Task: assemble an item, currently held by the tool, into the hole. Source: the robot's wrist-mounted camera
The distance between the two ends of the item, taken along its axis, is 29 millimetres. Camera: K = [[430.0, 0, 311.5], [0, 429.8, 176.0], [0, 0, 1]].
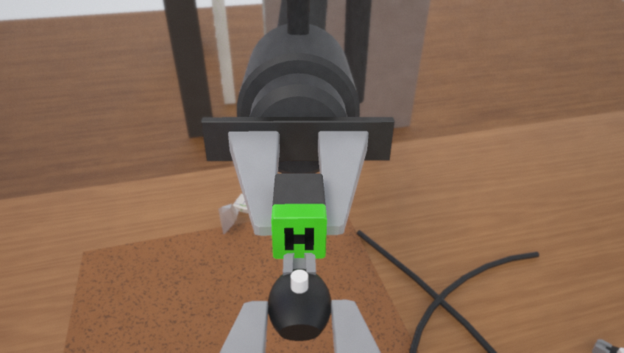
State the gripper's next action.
It's lined up and straight, so slide it straight in.

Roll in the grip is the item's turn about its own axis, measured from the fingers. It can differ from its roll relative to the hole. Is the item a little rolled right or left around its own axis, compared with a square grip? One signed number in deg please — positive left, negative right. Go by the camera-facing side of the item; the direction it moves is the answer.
0.0
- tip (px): (299, 261)
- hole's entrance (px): (299, 239)
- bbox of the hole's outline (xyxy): [284, 227, 314, 250]
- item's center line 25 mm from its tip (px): (299, 320)
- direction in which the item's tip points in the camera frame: [-0.03, -0.54, 0.84]
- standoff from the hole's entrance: 11.9 mm
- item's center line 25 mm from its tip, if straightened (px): (299, 320)
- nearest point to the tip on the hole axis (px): (299, 261)
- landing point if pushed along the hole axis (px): (299, 239)
